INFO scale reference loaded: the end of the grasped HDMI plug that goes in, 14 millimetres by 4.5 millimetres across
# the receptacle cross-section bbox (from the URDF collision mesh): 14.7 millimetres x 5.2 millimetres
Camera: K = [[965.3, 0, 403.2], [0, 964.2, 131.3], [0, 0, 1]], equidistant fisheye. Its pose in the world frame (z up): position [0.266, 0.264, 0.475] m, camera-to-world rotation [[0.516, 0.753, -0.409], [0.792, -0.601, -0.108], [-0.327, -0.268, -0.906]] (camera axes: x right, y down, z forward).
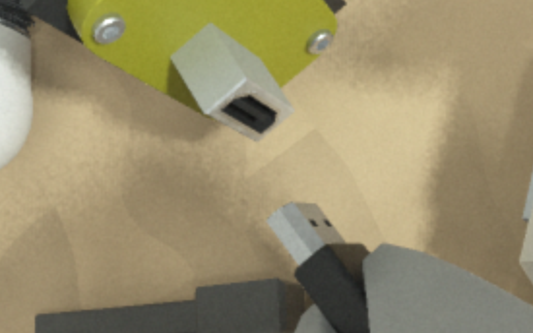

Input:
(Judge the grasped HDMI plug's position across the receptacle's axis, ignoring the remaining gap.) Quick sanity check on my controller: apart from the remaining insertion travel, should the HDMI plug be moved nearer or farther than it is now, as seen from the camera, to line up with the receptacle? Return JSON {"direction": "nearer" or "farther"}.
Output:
{"direction": "farther"}

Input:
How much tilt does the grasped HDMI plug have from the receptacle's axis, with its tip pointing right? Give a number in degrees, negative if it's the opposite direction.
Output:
-3

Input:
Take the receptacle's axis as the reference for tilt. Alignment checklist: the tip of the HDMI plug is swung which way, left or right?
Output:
left

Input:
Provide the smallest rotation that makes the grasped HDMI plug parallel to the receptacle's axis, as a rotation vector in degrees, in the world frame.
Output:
[0, -10, -1]

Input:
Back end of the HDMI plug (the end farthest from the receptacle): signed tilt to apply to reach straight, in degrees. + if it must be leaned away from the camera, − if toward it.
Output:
-9°

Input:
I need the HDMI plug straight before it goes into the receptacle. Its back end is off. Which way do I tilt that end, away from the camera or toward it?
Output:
Toward the camera.

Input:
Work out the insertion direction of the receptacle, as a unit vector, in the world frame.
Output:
[-1.00, -0.04, 0.00]

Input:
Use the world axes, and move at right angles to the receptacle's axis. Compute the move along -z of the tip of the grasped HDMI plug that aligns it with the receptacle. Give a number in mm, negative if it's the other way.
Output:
6.3
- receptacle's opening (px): (252, 113)
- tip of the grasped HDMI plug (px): (293, 210)
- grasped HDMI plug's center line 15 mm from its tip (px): (351, 287)
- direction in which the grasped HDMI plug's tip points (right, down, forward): [-0.61, -0.75, 0.25]
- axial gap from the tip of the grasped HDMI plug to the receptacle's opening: 22.0 mm
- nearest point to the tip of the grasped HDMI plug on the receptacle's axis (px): (318, 212)
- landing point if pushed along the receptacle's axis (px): (227, 108)
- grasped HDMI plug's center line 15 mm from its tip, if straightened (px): (344, 288)
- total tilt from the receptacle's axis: 10 degrees
